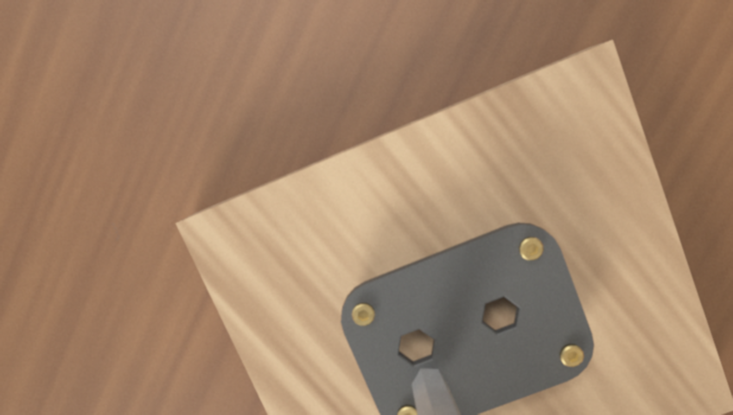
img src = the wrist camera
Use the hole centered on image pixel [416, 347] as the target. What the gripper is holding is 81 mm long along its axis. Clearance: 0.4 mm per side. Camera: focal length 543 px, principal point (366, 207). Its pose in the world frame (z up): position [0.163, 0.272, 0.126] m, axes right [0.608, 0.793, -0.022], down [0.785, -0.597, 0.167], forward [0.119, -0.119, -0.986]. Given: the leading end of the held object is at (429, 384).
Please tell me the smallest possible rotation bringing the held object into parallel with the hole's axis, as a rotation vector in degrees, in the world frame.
[8, 12, 0]
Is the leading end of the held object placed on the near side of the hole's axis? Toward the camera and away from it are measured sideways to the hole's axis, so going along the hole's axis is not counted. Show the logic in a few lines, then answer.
Tip at (429, 384), hole at (416, 347)
Gap along the axis ≈ 2.3 mm
Pushed straight in, it lands at (428, 378)
Its miss has a component of 32.2 px to the far side
Scale that way ≈ 4.53 px/mm
Offset = 32.2 / 4.53 = 7.1 mm
So: No
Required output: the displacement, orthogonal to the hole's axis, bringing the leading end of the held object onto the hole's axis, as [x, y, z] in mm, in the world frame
[-6.9, 2.1, 0.0]
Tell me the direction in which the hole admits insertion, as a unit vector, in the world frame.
[0.00, 0.00, -1.00]
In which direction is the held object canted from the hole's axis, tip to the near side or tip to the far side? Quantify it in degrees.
Far side, 14°
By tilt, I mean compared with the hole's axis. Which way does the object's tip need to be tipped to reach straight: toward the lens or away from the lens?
Toward the lens, by 14°.
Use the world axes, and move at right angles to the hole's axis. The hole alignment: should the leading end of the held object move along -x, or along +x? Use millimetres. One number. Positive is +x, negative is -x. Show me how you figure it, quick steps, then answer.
Move right ≈ -1.2 mm, along [0.46, 0.89, 0.00]
Move to the far side ≈ -7.1 mm, along [0.89, -0.46, 0.00]
x: -1.2 × 0.46 + -7.1 × 0.89 = -6.9 mm
So: -6.9
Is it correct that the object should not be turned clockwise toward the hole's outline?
Yes
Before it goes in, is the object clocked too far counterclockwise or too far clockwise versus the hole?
clockwise
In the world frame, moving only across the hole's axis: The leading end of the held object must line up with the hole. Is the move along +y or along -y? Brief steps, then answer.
Move right ≈ -1.2 mm, along [0.46, 0.89, 0.00]
Move to the far side ≈ -7.1 mm, along [0.89, -0.46, 0.00]
y: -1.2 × 0.89 + -7.1 × -0.46 = 2.2 mm
So: +y
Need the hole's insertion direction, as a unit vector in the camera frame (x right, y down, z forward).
[0.02, -0.17, 0.99]
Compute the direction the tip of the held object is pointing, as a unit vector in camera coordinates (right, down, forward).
[0.04, 0.08, 1.00]
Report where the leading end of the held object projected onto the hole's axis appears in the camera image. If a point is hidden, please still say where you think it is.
(417, 352)
